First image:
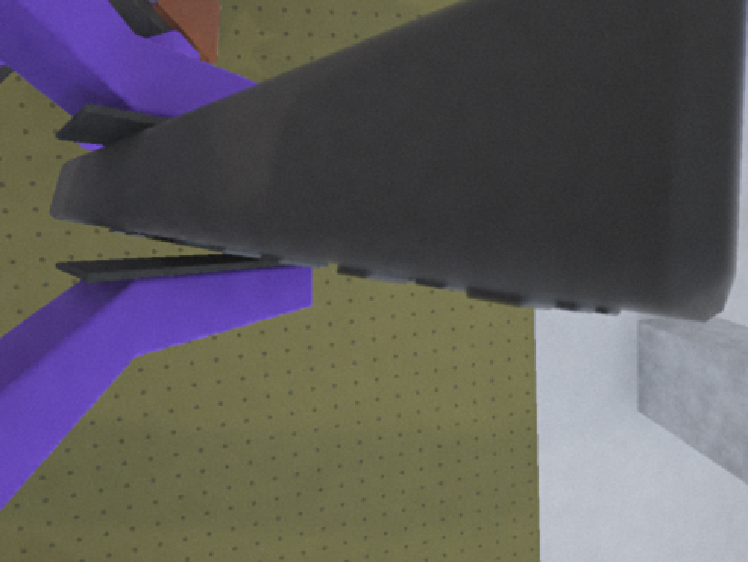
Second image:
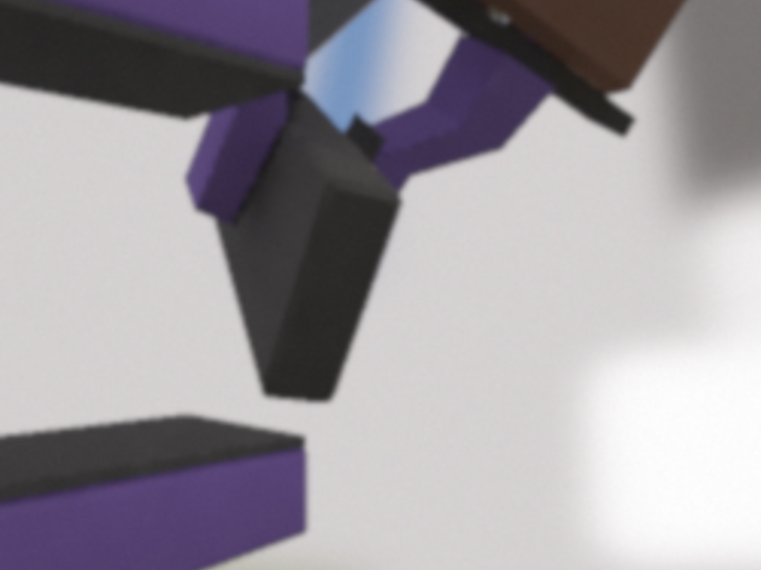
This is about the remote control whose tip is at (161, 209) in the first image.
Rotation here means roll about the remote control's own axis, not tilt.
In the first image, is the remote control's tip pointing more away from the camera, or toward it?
Away
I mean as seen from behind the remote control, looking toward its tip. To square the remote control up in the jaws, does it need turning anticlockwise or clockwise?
Anticlockwise
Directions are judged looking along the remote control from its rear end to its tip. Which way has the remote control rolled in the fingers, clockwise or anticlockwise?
Clockwise
